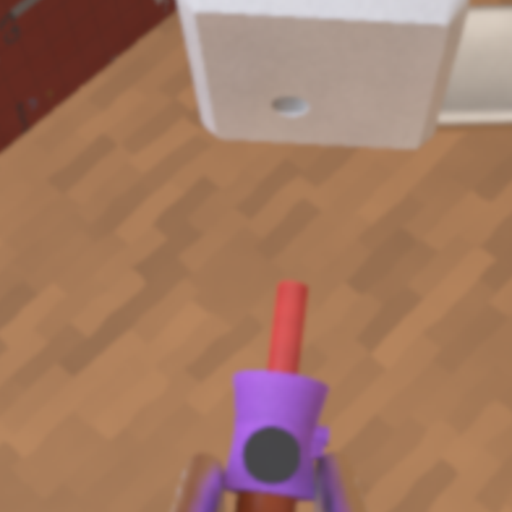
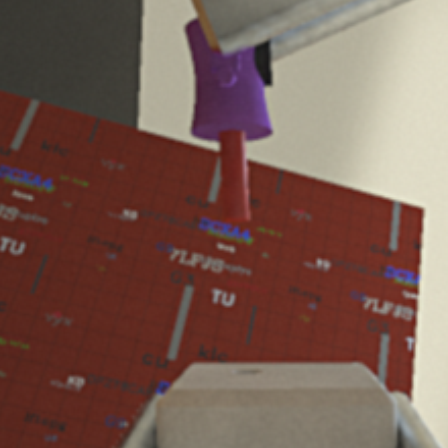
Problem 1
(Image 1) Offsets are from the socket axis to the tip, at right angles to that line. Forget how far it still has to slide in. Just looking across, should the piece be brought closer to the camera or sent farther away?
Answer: closer
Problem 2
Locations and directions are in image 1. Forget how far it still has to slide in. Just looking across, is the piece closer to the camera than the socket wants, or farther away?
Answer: farther away
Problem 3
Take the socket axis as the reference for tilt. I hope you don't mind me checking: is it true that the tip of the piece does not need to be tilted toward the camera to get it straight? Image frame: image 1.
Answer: Yes
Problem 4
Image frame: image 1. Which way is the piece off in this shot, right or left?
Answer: It's off to the right.
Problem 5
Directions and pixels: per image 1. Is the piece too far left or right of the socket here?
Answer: right
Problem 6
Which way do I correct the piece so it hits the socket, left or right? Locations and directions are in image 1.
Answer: left
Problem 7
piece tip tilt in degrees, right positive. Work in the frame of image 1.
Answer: 4
